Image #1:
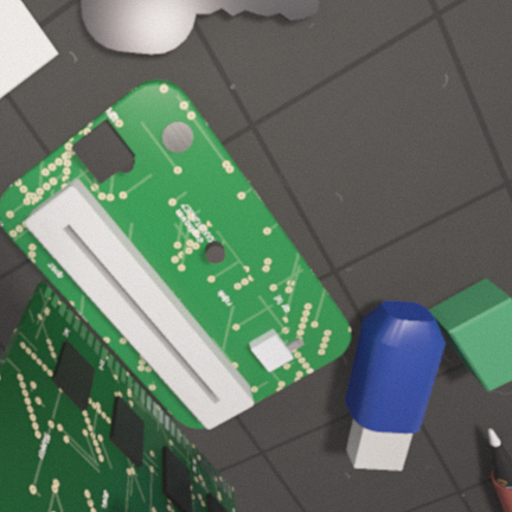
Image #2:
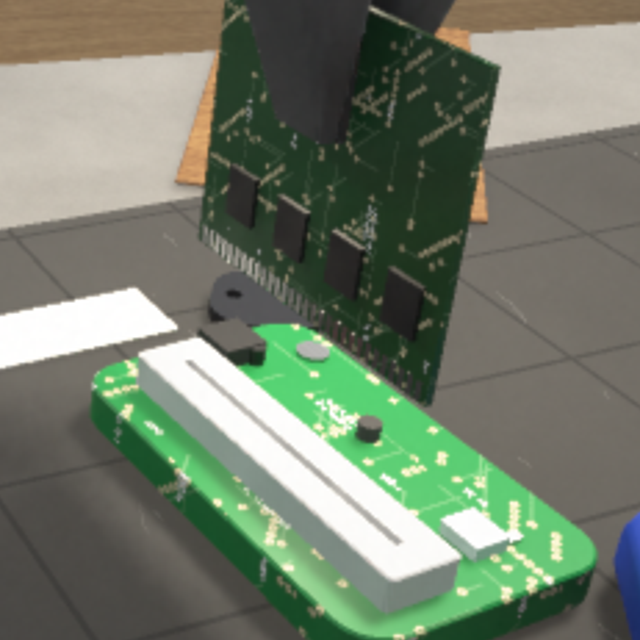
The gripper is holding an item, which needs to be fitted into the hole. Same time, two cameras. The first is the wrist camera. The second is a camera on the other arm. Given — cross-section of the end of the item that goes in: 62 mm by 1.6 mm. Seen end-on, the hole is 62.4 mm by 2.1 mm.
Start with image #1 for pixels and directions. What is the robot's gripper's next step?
It's lined up and straight, so guide it straight in.
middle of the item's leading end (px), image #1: x=142, y=393
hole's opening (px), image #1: x=146, y=320
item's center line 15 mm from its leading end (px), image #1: x=139, y=453
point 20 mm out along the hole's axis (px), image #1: x=144, y=371
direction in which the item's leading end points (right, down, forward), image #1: [0.04, -0.36, 0.93]
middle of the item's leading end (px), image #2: x=304, y=315
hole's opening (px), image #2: x=284, y=444
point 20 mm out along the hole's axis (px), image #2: x=298, y=350
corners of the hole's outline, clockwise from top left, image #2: x=184, y=362, x=192, y=360, x=403, y=540, x=393, y=544
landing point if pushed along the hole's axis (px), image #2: x=284, y=444
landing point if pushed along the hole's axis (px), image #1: x=146, y=320
